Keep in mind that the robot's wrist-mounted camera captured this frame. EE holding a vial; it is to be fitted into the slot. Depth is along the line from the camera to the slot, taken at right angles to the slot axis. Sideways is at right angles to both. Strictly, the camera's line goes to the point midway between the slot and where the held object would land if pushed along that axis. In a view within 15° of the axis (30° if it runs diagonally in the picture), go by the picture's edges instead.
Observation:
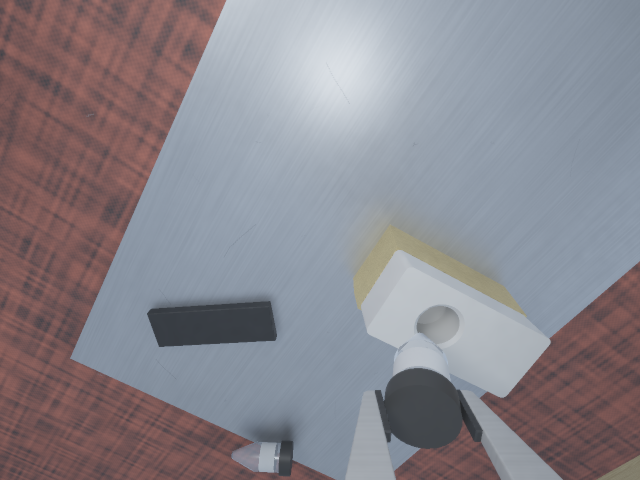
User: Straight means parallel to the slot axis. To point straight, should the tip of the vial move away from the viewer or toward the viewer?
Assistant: toward
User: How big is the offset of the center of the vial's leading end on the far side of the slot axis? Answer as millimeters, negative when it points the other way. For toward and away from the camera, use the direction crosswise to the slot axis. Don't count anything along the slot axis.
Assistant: -11.3
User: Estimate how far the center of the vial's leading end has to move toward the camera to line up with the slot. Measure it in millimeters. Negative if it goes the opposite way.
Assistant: -11.3
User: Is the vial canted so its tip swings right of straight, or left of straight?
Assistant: Right
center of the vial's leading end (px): (420, 337)
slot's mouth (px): (439, 327)
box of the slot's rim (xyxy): [417, 307, 461, 346]
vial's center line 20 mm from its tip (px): (420, 363)
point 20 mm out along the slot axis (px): (453, 350)
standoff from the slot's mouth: 16.3 mm
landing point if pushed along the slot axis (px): (411, 319)
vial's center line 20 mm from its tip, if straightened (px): (433, 365)
